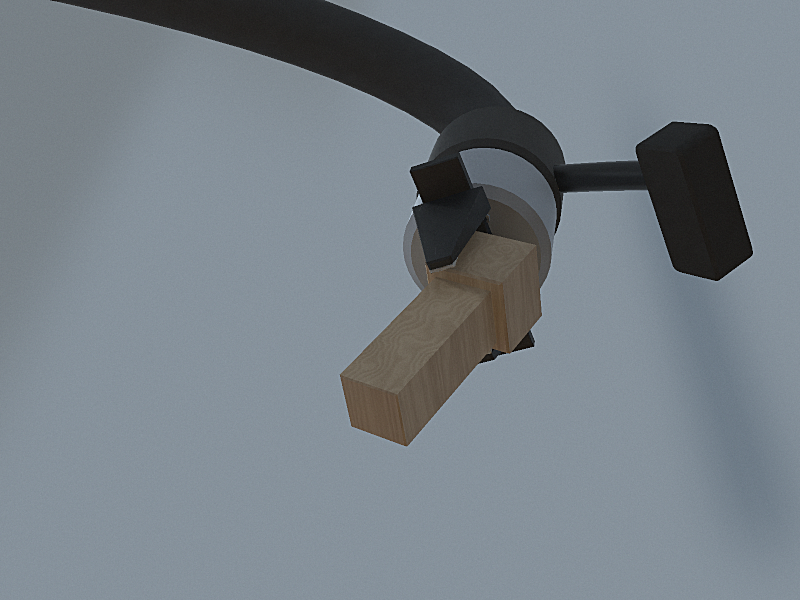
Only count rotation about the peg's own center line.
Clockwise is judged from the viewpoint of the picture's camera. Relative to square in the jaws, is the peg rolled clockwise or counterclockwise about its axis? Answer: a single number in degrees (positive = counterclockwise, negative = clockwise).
-17
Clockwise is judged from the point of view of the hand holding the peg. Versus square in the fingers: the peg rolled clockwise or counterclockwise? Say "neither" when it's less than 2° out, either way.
counterclockwise
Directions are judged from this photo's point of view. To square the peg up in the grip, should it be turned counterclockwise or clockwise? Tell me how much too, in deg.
counterclockwise, 17°
